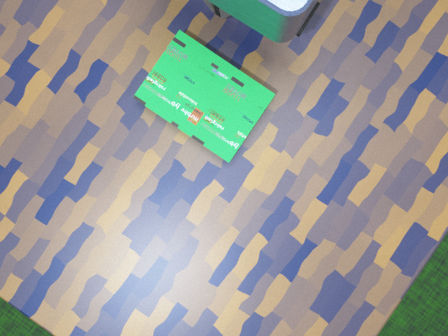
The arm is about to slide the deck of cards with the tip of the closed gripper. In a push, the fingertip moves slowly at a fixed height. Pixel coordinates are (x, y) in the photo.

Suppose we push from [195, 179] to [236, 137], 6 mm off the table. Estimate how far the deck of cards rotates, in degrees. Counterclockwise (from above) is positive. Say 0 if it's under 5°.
20
